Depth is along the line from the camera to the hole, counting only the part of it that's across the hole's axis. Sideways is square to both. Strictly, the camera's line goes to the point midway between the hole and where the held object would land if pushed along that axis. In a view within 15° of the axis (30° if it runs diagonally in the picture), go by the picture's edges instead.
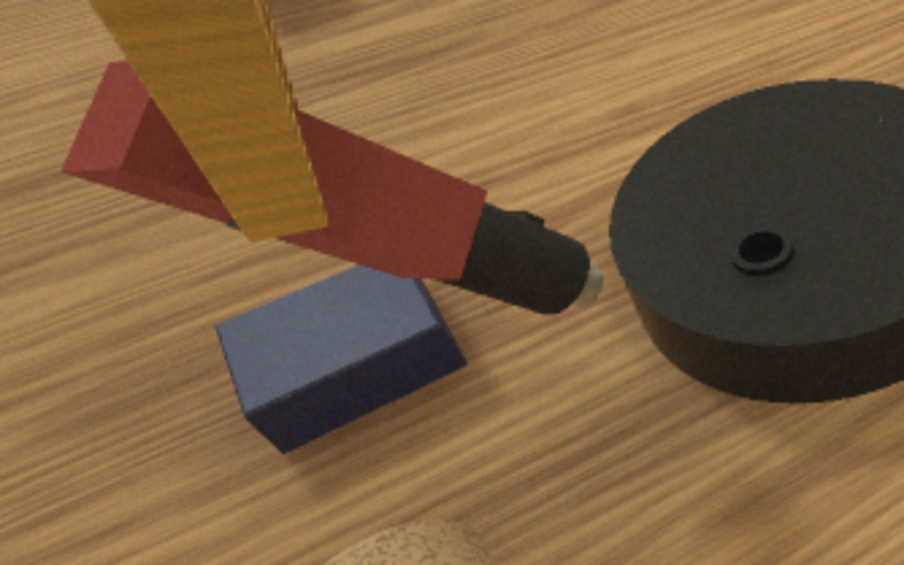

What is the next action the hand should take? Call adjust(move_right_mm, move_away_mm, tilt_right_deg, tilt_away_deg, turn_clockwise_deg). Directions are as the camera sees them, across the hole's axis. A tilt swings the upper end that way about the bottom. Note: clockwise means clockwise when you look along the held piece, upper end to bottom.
adjust(34.2, 6.7, 32, 10, 0)
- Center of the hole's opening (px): (761, 247)
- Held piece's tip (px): (587, 287)
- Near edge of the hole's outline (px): (767, 261)
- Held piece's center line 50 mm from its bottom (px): (318, 188)
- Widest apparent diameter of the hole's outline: 46 px
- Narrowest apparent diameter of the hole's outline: 30 px
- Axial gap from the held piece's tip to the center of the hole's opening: 11.0 mm
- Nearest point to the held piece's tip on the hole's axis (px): (750, 210)
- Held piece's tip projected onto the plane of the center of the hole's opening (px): (605, 323)
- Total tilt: 33°
